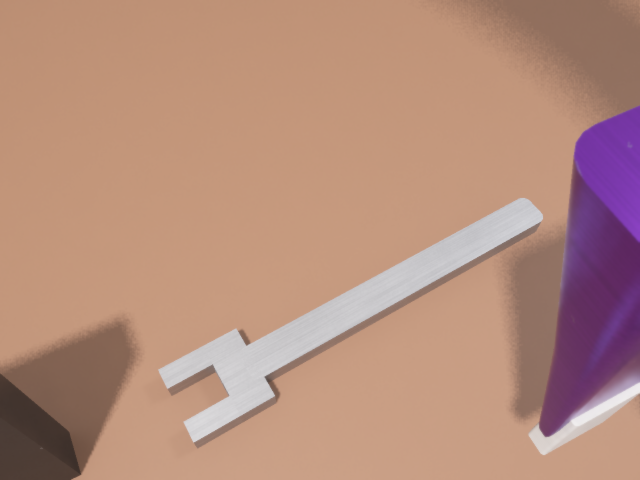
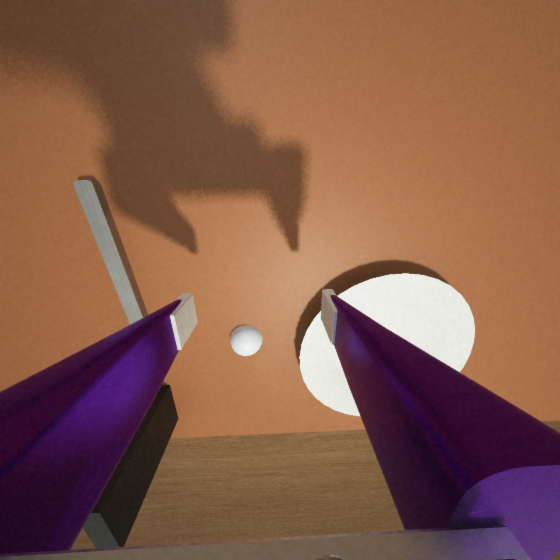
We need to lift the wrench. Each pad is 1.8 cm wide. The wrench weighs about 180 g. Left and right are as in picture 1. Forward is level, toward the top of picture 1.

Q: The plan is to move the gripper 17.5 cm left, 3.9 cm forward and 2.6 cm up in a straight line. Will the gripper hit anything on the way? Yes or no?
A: No
